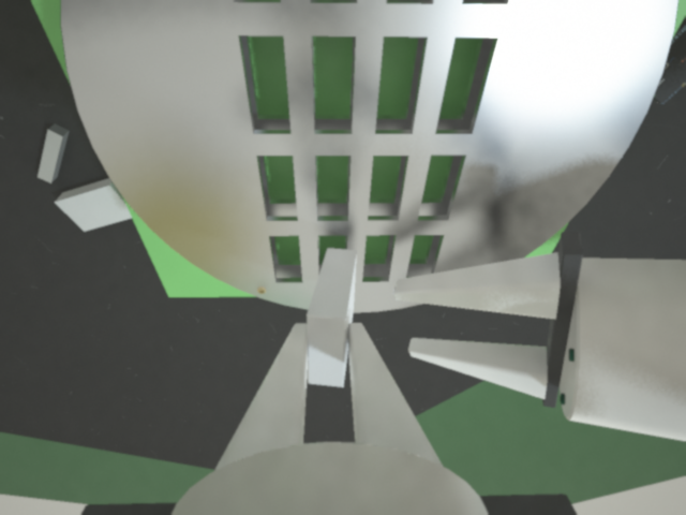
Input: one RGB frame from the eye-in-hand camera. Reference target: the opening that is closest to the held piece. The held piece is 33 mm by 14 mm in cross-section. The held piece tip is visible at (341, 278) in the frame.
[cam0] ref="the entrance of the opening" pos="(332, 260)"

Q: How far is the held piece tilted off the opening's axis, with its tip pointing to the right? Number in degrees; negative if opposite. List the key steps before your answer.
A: Tip at (341, 278)
50 mm back along its center line: (327, 345)
If it were straight, that would be at (345, 370)
The difference has a component of 16.6 px to the left
At about 2.57 px/mm, that's 16.6 / 2.57 = 6.5 mm
Its back end leans asin(6.5 / 50) = 7° that way, so its tip points to the right
=> 7
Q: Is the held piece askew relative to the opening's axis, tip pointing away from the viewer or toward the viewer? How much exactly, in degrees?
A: 17° away
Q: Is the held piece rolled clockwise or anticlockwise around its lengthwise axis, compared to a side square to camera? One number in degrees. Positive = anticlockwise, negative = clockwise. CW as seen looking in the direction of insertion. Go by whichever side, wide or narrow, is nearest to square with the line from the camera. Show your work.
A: Across its tip, its midline runs from (328, 277) to (354, 279)
Square to the camera, that would run from (328, 276) to (353, 281)
So it's rolled about 8° anticlockwise
=> 8
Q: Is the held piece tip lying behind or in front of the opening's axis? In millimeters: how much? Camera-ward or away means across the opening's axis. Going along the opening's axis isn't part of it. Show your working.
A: Tip at (341, 278), opening at (332, 260)
Gap along the axis ≈ 12.5 mm
Pushed straight in, it lands at (340, 261)
Its miss has a component of 0.9 px away from the viewer
Scale that way ≈ 1.38 px/mm
Offset = 0.9 / 1.38 = 0.7 mm
=> 0.7 mm behind
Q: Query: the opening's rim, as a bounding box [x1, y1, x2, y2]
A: [317, 235, 347, 282]
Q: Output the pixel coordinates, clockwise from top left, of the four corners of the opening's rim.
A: (317, 235), (347, 235), (345, 282), (319, 282)
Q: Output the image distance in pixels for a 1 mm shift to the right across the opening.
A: 1.9
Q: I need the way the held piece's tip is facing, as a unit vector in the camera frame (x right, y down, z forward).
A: [0.11, -0.46, 0.88]
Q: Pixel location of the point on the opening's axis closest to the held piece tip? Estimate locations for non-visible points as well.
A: (332, 277)
